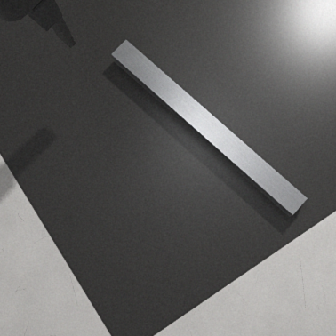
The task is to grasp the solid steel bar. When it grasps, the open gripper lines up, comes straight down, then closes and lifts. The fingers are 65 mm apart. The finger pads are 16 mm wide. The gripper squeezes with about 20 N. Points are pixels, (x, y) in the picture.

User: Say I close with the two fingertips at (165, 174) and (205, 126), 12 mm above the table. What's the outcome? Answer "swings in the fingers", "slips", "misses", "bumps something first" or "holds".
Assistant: bumps something first
